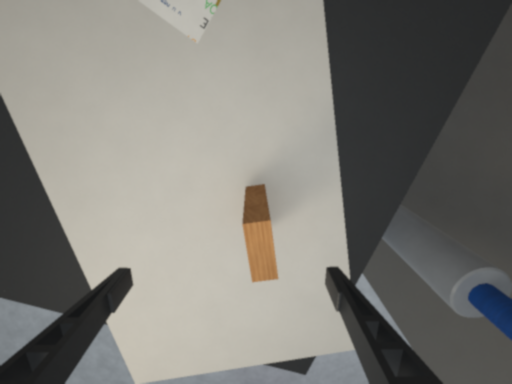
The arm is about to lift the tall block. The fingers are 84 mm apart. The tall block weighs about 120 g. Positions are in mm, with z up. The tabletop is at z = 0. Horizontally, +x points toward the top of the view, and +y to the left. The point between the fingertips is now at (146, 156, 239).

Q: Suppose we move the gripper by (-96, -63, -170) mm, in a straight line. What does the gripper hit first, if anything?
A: The tall block

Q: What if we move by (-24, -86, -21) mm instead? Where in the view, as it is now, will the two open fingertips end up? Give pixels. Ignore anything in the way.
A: (314, 287) and (467, 287)

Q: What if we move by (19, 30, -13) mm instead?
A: (73, 223) and (257, 222)

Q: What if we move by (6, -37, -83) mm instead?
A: (231, 198) and (346, 198)

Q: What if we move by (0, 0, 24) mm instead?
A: (102, 317) and (343, 316)

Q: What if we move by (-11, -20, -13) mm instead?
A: (187, 280) and (356, 279)

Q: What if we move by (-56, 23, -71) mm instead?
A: (153, 282) and (264, 281)

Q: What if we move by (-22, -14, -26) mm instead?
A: (184, 280) and (335, 279)
